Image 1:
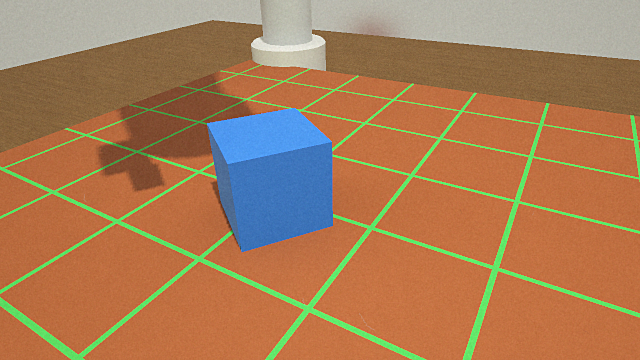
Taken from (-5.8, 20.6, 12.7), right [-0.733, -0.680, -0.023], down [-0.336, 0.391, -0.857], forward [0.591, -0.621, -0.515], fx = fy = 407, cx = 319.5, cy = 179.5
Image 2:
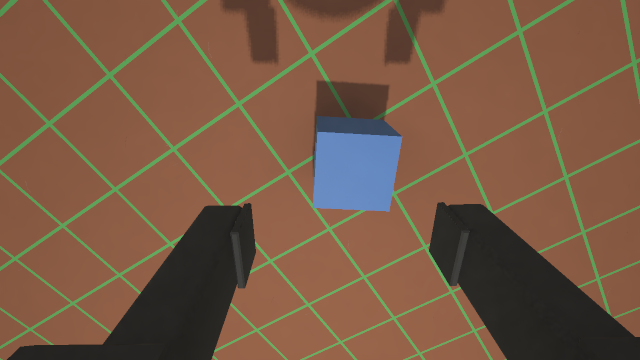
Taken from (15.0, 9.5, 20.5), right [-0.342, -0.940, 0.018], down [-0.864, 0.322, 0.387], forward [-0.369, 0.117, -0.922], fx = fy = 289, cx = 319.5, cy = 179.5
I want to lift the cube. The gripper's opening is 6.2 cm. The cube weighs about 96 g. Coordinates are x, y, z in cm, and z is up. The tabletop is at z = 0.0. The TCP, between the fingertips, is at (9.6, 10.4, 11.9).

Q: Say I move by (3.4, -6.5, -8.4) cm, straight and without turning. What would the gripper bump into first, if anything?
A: Nothing

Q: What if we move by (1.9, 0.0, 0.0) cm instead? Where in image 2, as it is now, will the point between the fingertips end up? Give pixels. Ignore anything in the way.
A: (325, 179)
